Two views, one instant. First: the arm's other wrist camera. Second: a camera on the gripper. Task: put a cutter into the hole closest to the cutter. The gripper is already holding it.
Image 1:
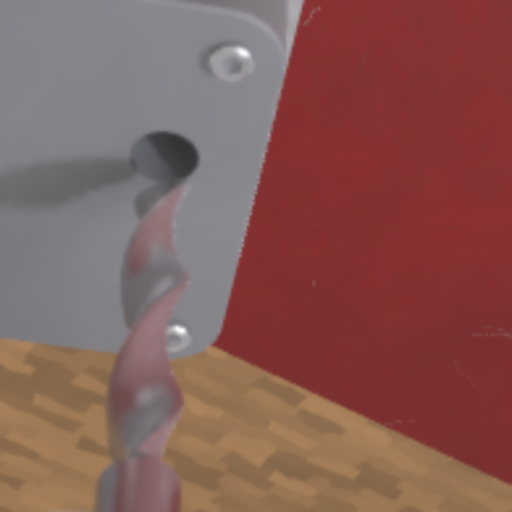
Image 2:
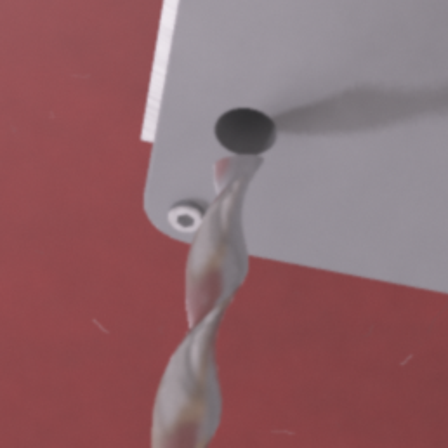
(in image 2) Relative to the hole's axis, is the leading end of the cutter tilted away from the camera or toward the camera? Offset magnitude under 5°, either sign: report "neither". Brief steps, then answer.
If it were straight, the cutter would be seen about 43° from end-on
It's seen about 53° from end-on
Its rear end leans 53 - 43 = 10° away from the camera, so its leading end points toward the camera
So: toward

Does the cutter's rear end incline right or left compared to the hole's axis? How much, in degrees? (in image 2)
left, 2°
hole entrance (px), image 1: x=164, y=157
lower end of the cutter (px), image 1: x=161, y=194
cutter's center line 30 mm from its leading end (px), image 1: x=144, y=410
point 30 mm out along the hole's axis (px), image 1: x=131, y=402
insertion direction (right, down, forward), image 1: [-0.01, -0.56, 0.83]
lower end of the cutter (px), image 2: x=238, y=163
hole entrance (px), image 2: x=245, y=132
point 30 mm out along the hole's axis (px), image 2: x=212, y=342
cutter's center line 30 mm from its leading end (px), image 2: x=185, y=421
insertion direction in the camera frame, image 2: [0.07, -0.58, 0.81]
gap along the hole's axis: 5.3 mm
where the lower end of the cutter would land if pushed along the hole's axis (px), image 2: x=243, y=132
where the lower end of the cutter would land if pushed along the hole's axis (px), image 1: x=166, y=157

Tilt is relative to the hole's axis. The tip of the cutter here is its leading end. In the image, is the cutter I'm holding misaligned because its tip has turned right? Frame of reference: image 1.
No

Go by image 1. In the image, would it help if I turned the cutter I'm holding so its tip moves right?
Yes
